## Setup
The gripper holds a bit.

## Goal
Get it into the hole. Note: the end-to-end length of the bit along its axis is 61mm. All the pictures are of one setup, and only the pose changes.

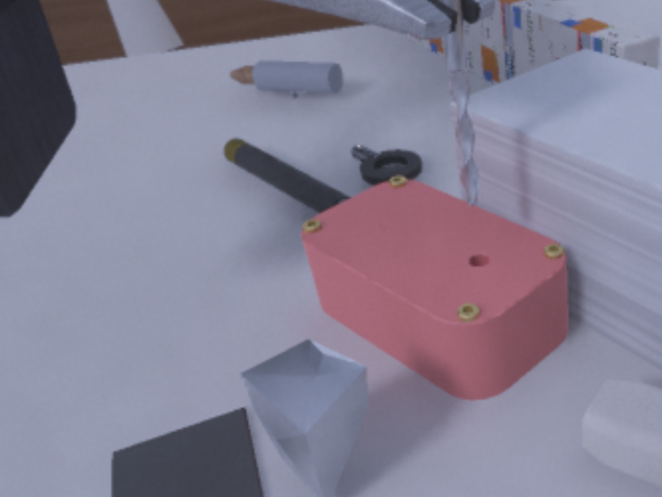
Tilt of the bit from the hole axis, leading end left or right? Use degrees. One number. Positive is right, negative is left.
0

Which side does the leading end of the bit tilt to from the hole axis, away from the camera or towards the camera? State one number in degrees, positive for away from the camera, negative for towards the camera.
0

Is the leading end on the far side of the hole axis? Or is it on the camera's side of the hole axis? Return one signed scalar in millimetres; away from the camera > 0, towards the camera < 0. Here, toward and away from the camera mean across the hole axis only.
2
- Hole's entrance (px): [479, 259]

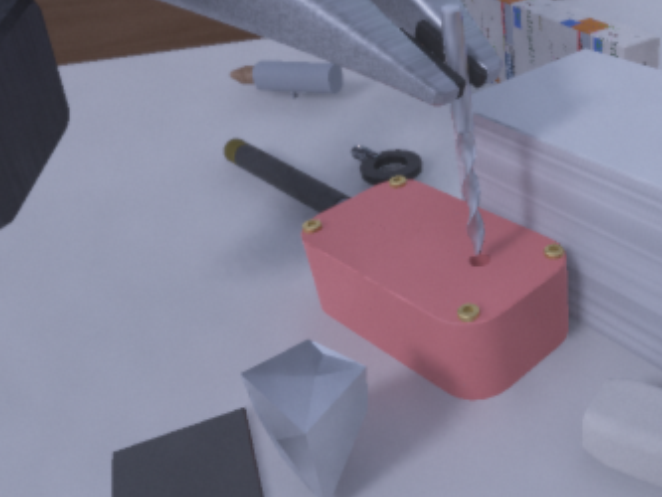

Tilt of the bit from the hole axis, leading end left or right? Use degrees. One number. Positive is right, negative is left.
0

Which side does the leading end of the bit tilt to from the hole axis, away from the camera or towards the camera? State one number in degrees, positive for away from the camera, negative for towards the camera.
0

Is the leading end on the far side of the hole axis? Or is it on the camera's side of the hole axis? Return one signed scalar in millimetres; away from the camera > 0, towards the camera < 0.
0
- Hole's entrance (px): [479, 259]

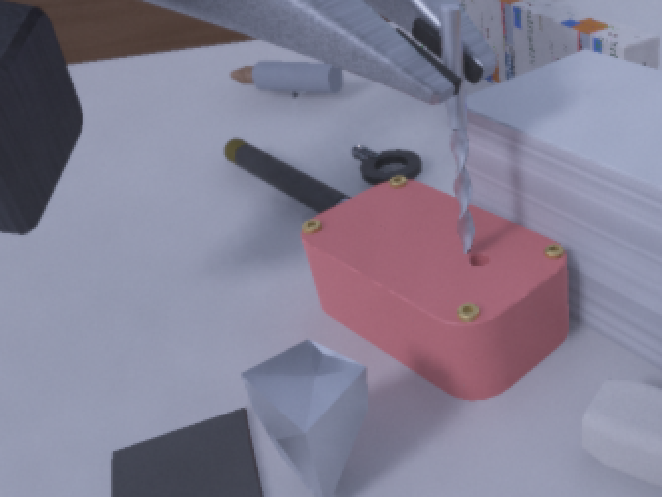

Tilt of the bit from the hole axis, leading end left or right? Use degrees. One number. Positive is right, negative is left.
-2

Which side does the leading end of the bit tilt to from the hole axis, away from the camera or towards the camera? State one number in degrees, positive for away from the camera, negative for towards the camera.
-3

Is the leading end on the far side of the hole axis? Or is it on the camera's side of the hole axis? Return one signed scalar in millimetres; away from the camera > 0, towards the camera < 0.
3
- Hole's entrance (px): [479, 259]

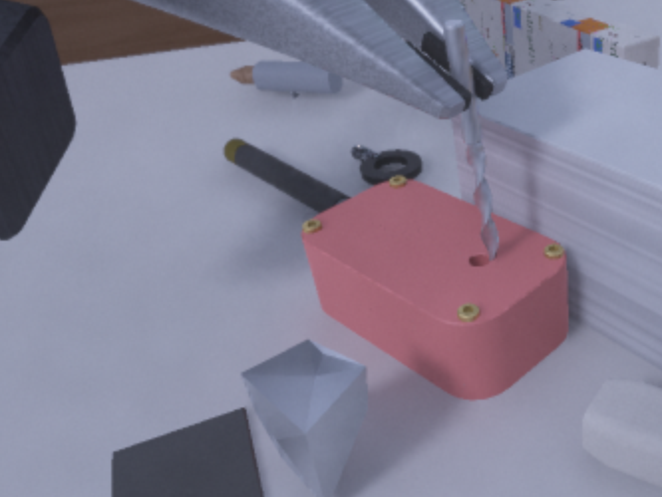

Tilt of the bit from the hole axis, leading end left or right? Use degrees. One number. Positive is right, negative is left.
3

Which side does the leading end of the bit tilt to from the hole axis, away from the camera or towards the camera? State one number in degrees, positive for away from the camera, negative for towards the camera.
2

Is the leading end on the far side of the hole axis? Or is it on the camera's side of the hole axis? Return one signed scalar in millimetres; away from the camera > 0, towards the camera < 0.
1
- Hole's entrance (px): [479, 259]

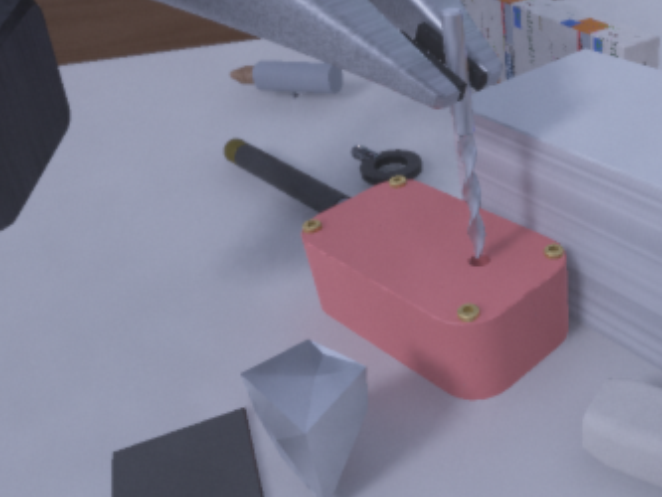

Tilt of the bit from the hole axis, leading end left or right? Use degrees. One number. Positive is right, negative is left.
0

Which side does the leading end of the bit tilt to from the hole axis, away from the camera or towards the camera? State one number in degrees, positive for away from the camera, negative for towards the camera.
0

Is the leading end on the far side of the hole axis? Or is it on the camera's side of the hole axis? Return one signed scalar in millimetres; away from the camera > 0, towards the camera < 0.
0
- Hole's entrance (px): [479, 259]

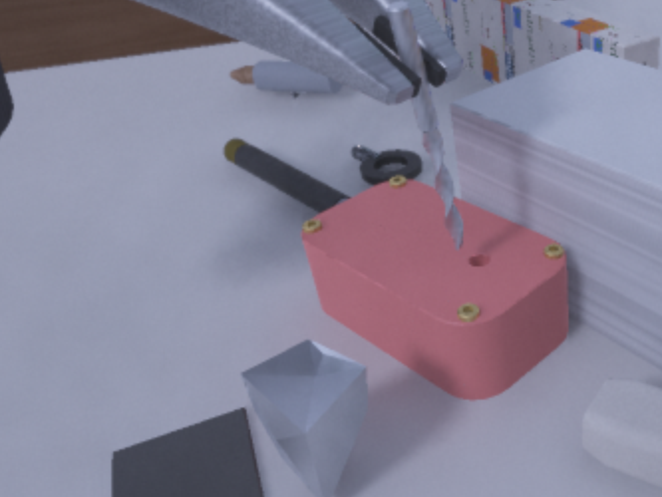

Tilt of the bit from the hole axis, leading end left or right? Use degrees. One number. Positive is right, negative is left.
5

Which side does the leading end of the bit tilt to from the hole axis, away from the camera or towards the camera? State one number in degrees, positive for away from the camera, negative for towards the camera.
5

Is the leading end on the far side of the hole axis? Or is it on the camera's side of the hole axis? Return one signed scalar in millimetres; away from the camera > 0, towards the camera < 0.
-1
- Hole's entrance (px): [479, 259]

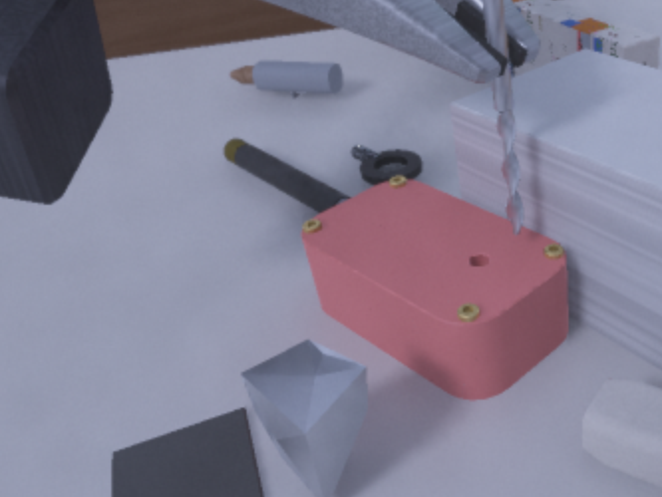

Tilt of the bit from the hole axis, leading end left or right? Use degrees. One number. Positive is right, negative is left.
1

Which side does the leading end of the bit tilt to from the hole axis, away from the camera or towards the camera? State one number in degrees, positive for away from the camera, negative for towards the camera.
-1

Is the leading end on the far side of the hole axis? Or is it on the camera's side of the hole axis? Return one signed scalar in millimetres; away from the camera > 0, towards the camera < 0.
5
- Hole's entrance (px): [479, 259]

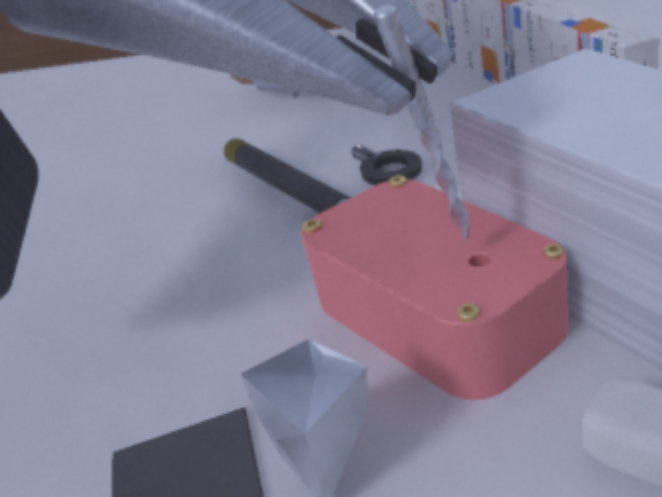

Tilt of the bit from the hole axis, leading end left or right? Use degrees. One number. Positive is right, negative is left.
10

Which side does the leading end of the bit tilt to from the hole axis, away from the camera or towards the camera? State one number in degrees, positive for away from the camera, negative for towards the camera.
8

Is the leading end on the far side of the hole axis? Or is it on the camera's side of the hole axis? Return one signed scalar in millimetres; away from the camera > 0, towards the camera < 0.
3
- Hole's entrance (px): [479, 259]
